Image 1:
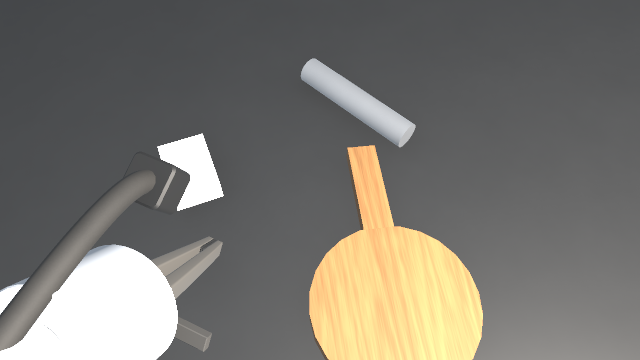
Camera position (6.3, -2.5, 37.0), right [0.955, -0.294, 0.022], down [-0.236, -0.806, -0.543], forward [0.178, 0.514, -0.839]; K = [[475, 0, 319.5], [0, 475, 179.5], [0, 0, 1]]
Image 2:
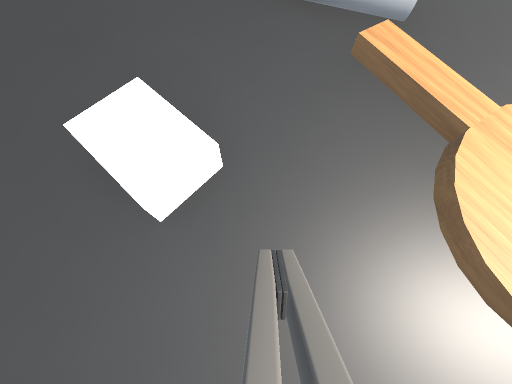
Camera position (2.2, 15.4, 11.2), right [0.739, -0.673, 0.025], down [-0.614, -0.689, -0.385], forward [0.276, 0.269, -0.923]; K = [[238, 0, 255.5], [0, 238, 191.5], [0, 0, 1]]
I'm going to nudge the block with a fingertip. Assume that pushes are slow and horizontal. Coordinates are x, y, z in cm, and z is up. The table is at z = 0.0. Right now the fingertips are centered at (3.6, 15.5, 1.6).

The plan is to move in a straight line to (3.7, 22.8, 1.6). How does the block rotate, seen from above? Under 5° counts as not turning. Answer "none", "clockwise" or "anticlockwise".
anticlockwise

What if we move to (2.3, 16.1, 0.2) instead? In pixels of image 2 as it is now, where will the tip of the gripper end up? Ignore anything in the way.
(240, 275)
